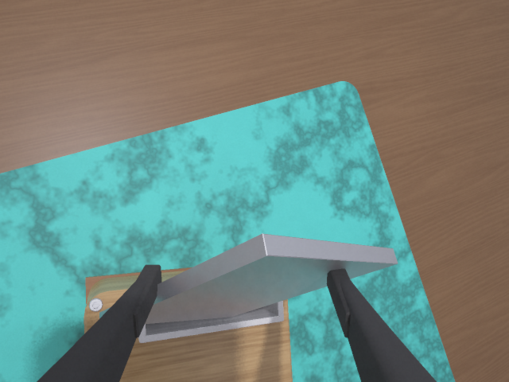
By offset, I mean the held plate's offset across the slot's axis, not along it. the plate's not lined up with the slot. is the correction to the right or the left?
to the right
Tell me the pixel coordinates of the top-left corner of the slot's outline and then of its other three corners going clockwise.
[145, 319], [277, 301], [278, 316], [146, 335]
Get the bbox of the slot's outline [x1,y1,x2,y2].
[145, 301, 278, 335]
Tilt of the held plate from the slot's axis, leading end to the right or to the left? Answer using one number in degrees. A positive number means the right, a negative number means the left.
-24
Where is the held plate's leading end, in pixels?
[173, 315]
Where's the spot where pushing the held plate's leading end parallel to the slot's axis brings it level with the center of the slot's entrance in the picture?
[167, 308]
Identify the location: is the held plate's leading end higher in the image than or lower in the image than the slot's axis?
higher
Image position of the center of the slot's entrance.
[216, 317]
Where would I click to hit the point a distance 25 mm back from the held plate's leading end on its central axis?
[206, 302]
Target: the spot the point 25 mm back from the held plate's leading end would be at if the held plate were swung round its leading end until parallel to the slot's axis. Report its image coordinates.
[183, 327]
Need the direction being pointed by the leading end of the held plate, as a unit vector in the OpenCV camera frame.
[-0.67, 0.40, 0.62]
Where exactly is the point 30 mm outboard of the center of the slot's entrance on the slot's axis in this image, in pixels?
[234, 331]
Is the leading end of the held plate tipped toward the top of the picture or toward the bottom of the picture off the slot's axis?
down
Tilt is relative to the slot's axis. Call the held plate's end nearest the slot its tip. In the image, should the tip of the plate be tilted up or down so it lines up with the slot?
up
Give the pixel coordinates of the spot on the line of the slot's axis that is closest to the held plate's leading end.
[225, 325]
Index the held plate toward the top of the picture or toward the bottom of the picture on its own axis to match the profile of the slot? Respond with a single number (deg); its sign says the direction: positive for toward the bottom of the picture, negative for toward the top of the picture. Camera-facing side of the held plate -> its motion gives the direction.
4
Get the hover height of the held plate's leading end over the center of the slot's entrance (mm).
16.8 mm
